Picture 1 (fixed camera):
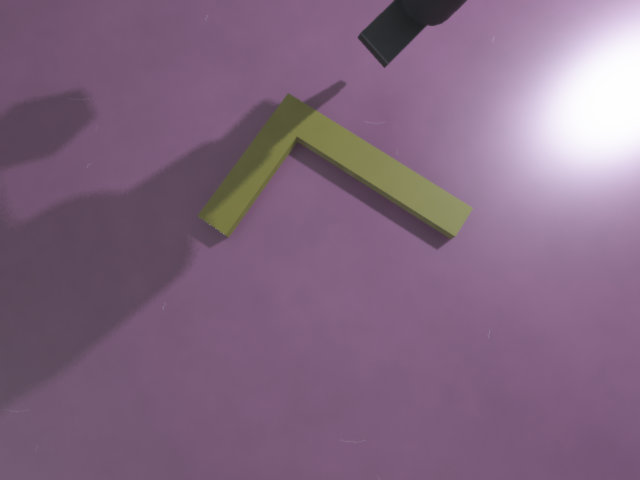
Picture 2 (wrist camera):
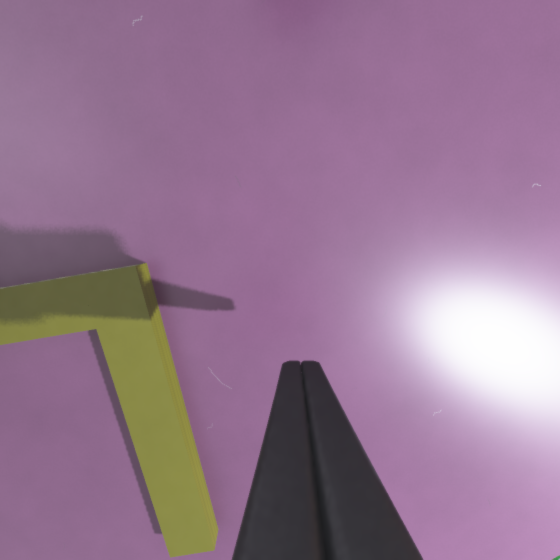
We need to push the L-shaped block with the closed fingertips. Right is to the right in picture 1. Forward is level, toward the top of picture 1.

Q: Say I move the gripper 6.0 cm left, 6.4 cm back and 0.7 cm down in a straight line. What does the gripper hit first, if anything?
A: Nothing
